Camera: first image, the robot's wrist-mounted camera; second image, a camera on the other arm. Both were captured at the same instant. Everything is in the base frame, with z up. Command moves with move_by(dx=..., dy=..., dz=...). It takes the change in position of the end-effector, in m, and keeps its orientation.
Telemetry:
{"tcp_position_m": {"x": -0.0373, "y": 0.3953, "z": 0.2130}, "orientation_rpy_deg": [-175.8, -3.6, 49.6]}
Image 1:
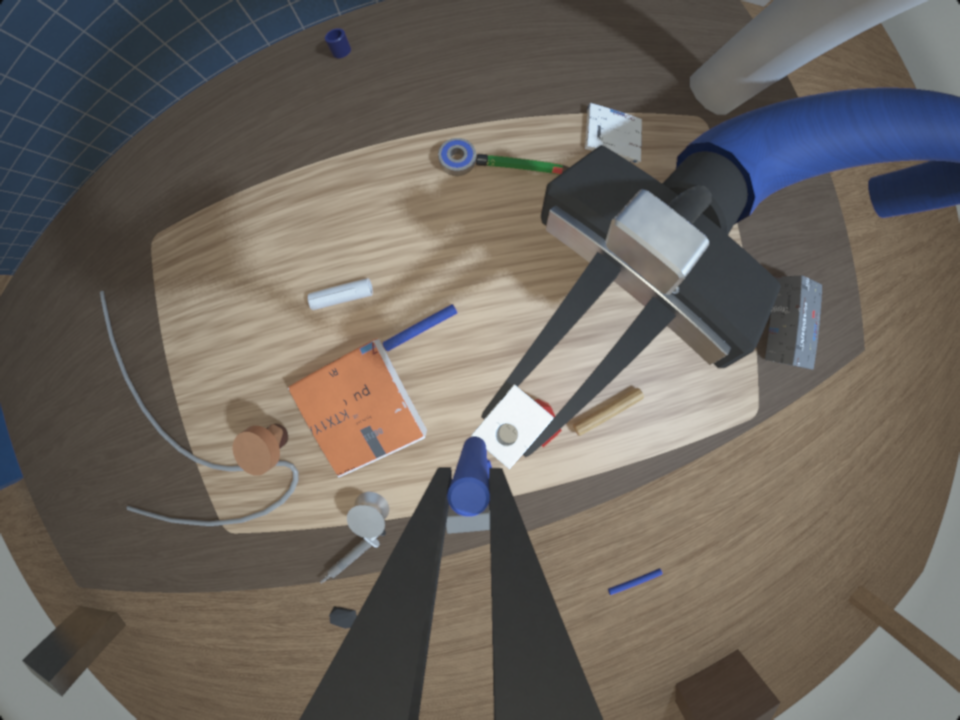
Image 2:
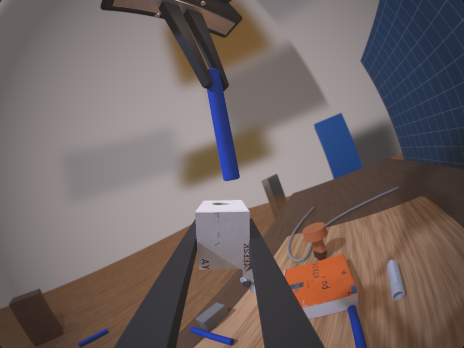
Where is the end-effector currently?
{"x": -0.0373, "y": 0.3953, "z": 0.2130}
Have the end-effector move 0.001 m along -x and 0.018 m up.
move_by(dx=-0.0010, dy=0.0000, dz=0.0180)
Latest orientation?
[-175.8, -3.6, 49.6]
